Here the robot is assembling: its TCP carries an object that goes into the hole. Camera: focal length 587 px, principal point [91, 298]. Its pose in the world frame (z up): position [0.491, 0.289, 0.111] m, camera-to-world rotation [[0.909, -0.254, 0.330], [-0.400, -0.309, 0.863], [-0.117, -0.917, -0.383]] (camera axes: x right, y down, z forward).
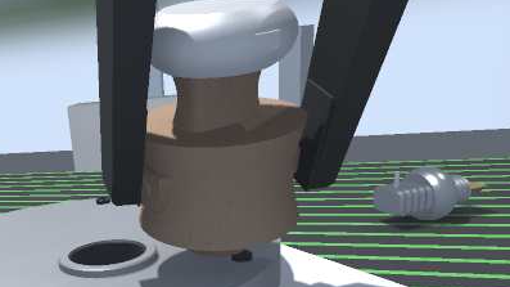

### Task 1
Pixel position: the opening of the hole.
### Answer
[107, 251]
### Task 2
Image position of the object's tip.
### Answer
[216, 240]
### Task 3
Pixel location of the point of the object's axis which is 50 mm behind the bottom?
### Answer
[217, 19]
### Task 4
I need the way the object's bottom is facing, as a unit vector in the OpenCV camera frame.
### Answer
[0.11, 0.84, 0.53]
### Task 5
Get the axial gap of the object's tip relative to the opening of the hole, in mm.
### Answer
3.1 mm
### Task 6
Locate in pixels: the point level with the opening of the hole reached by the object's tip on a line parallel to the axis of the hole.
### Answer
[217, 252]
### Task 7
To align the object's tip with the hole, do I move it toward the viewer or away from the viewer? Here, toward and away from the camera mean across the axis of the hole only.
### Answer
Away
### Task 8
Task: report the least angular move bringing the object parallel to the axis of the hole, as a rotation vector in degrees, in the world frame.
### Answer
[-9, 4, 0]
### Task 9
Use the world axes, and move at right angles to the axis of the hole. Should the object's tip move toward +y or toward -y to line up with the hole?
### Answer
+y
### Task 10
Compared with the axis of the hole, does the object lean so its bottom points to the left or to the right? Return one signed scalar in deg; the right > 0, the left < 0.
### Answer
-1.1
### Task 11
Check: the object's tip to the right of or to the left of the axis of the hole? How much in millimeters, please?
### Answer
Right, 28.1 mm
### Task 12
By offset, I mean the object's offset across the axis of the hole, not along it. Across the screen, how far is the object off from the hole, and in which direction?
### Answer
28.1 mm to the right
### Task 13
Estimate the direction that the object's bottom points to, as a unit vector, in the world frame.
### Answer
[0.06, 0.15, -0.99]
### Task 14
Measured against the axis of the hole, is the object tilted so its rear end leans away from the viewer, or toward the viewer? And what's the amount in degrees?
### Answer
Toward, 9.5 deg
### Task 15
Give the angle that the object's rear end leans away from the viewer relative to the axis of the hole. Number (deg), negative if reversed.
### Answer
-9.5
